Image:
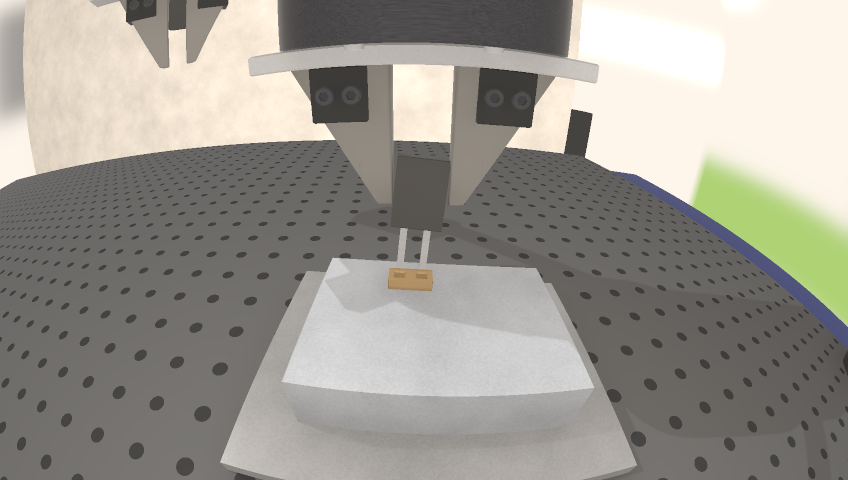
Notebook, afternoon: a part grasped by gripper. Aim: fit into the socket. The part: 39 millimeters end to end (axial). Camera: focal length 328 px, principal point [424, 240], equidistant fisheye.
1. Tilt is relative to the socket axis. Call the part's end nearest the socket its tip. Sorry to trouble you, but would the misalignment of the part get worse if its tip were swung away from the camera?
No
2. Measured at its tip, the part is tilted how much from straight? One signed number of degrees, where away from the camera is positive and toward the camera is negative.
-8.5°
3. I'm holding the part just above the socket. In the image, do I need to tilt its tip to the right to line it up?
Yes
